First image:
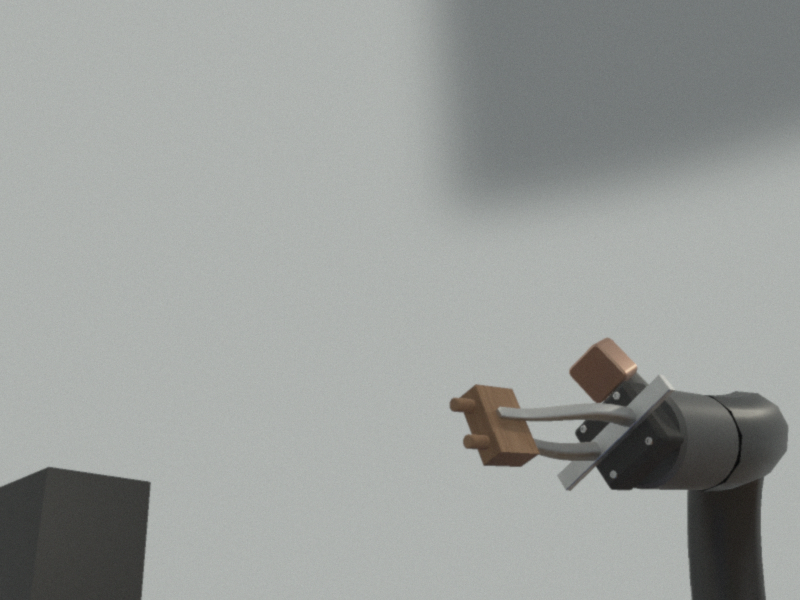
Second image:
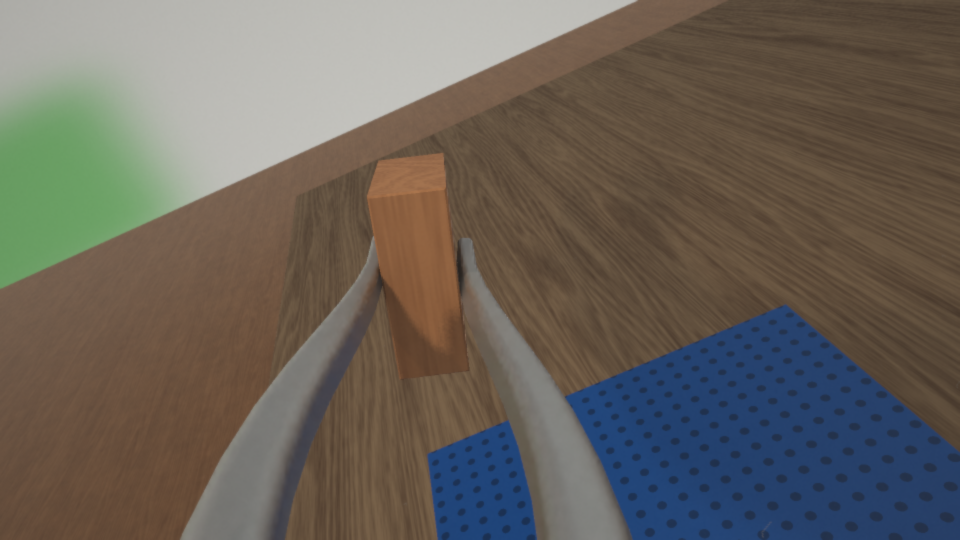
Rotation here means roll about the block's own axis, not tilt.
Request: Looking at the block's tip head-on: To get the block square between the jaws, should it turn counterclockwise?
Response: yes
